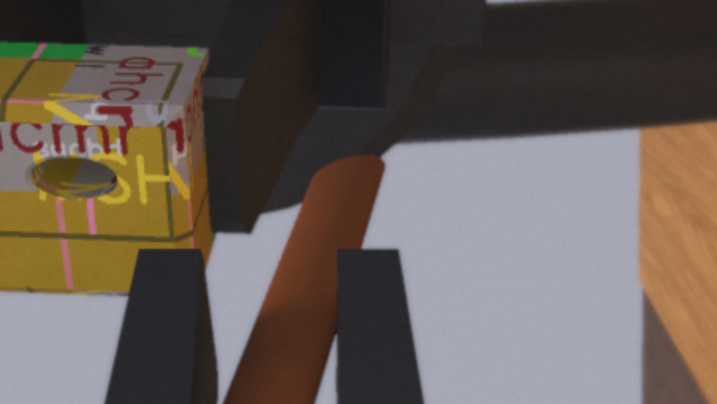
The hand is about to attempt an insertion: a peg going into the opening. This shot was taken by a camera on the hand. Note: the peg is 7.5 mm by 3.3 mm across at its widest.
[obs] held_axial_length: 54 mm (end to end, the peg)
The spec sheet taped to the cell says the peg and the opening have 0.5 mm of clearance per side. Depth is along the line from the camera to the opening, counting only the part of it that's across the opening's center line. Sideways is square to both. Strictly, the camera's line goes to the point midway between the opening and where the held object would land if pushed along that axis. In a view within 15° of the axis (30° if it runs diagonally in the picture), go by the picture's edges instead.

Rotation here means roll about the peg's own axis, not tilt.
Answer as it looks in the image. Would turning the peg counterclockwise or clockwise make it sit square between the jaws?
Clockwise
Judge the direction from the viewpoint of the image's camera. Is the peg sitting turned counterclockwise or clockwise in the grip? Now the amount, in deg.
Counterclockwise, 24°
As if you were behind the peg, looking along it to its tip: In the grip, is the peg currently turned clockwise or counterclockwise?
Counterclockwise
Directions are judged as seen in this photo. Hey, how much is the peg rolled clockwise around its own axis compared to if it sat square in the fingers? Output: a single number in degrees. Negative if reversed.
-24
